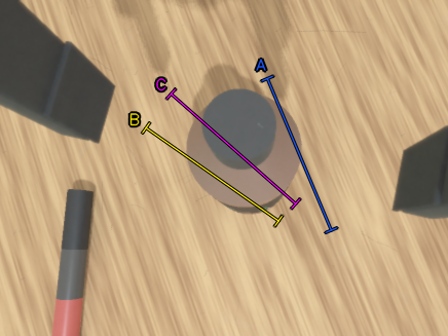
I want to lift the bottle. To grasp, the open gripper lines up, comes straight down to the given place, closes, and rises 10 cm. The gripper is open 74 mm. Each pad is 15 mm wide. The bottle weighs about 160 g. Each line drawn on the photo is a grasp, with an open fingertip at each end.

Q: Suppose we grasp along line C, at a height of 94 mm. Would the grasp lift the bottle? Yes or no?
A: Yes
